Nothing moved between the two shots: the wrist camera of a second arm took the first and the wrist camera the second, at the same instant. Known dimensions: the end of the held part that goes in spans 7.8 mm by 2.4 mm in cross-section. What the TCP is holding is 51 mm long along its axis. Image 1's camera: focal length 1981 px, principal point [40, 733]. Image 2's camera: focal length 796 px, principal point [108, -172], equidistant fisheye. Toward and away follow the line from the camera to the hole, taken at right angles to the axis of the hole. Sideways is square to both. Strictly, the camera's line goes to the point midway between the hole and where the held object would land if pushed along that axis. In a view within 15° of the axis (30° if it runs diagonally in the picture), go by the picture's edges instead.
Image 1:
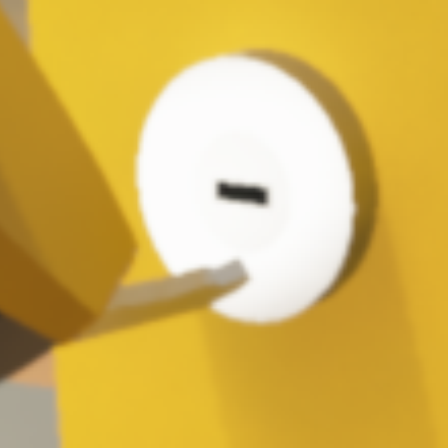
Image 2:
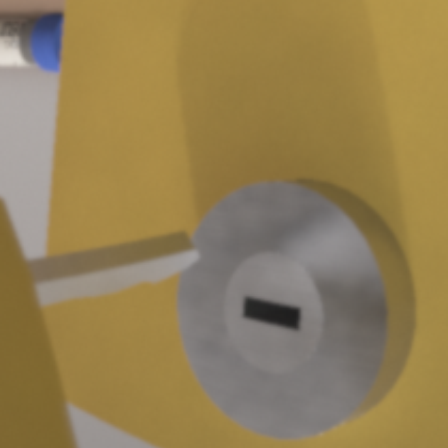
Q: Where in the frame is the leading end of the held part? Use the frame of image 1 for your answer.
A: [242, 275]

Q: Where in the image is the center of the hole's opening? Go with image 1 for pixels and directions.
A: [241, 193]

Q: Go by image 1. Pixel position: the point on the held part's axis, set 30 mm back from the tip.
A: [51, 324]

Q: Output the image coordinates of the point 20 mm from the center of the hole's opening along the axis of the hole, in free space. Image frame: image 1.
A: [130, 237]

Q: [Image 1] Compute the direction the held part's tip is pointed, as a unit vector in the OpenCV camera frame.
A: [0.71, -0.31, 0.63]

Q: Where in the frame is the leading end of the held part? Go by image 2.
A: [188, 253]

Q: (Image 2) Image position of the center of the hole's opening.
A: [271, 313]

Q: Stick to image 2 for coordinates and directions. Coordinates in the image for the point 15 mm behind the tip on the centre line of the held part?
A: [76, 278]

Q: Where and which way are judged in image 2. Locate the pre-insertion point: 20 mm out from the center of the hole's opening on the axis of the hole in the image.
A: [125, 340]

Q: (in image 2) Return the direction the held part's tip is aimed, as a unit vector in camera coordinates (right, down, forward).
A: [0.75, 0.19, 0.63]

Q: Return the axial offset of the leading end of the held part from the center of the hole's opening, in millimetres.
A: 7.6 mm

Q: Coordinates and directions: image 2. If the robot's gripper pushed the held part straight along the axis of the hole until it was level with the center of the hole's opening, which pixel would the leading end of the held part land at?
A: [238, 247]

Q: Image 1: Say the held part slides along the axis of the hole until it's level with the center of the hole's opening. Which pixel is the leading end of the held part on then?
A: [282, 258]

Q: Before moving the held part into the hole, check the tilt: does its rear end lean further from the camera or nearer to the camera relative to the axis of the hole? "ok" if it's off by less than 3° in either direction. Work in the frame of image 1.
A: ok

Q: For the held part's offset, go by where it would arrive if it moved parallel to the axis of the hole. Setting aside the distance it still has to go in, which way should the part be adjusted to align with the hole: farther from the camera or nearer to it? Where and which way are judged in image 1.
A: Farther

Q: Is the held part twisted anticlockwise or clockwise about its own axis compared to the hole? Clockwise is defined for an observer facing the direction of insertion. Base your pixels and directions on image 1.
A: Anticlockwise
